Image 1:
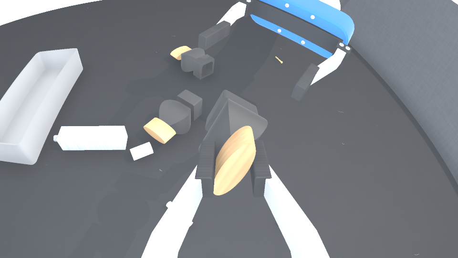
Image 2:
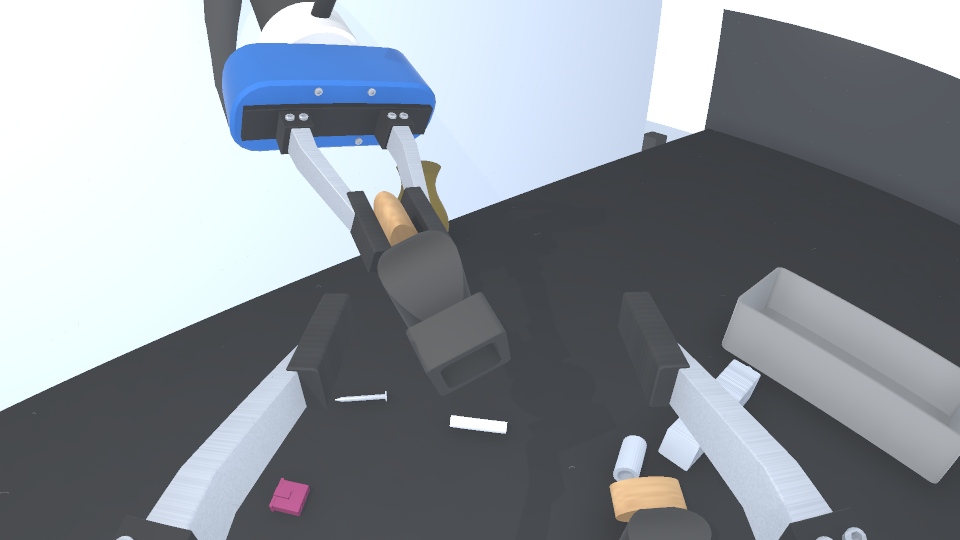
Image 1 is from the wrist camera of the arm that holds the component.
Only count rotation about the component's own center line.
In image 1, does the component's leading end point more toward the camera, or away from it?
away
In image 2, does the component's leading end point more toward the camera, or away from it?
toward
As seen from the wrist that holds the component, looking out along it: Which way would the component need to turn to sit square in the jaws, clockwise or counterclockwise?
counterclockwise
